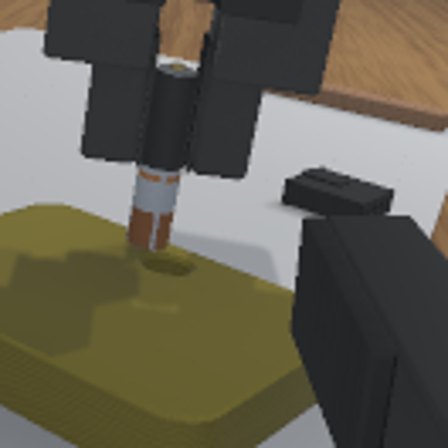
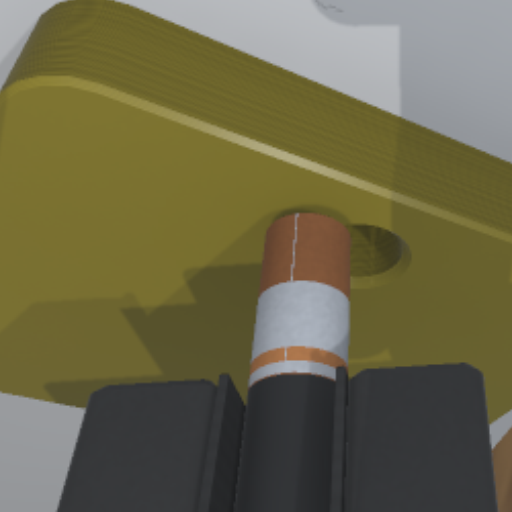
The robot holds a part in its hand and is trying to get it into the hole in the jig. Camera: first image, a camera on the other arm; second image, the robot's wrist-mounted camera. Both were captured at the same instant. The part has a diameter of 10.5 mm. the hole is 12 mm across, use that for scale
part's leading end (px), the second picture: (308, 236)
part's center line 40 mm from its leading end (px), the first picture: (174, 86)
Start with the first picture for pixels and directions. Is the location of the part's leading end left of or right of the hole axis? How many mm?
left, 5.7 mm
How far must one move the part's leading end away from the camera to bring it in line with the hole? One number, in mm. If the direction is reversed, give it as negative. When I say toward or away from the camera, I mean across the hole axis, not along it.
-7.3
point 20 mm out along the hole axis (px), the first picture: (181, 185)
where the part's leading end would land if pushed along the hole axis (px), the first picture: (145, 249)
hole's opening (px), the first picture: (167, 263)
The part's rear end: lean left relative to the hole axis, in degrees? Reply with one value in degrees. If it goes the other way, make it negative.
0
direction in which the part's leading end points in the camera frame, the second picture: [-0.04, -0.76, 0.64]
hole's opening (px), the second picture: (358, 258)
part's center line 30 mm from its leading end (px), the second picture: (292, 484)
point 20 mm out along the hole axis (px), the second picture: (355, 398)
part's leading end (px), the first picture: (146, 242)
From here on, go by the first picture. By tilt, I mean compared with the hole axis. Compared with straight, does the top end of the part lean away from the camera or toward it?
toward
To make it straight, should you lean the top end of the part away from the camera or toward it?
away
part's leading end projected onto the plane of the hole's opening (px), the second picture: (309, 224)
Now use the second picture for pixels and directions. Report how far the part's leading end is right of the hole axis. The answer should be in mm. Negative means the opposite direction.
-6.5
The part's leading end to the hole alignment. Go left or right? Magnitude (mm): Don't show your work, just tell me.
right, 6.5 mm
